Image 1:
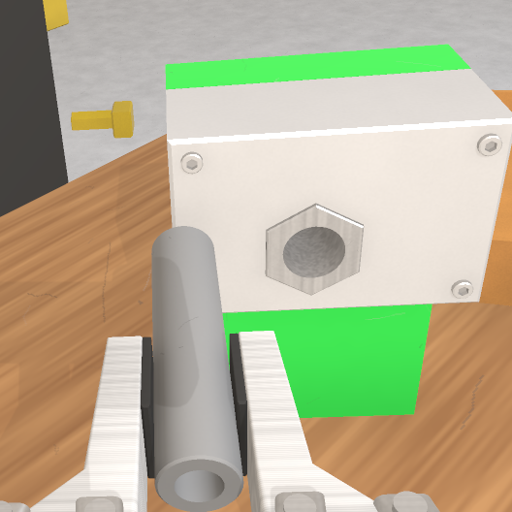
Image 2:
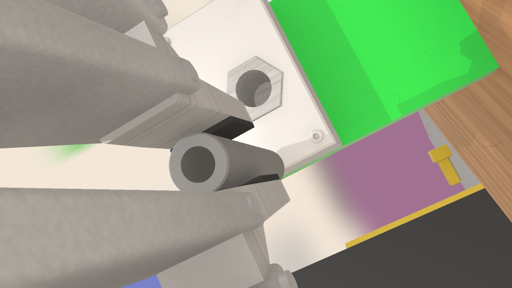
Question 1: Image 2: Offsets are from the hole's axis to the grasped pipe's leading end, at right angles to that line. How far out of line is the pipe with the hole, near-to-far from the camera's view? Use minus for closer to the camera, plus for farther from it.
-16.1 mm
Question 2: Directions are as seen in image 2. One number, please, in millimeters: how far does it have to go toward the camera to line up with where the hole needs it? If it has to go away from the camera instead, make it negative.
-16.1 mm
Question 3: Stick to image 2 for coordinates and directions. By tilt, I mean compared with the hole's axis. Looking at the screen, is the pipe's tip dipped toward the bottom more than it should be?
Yes
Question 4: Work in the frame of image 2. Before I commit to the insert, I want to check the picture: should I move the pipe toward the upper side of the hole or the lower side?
Move it toward the upper side in the picture.
